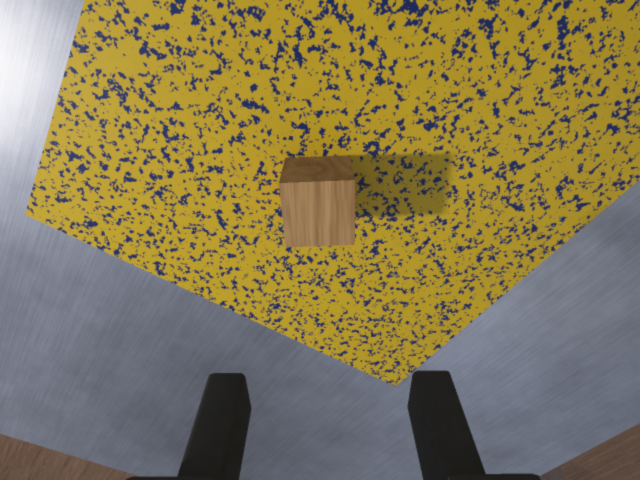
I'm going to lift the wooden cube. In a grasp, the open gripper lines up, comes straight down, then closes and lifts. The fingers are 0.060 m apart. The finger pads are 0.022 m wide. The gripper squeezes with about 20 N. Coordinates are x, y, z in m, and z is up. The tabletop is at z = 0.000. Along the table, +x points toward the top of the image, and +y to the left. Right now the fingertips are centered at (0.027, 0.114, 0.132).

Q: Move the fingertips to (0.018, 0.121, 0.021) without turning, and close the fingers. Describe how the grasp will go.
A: The fingers miss it, and close on air.

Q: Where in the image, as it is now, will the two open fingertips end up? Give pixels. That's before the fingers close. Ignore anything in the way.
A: (268, 250) and (362, 248)

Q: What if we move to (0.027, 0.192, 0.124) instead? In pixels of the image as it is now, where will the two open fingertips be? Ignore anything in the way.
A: (54, 372) and (205, 370)

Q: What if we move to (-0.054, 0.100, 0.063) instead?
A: (301, 380) and (394, 379)
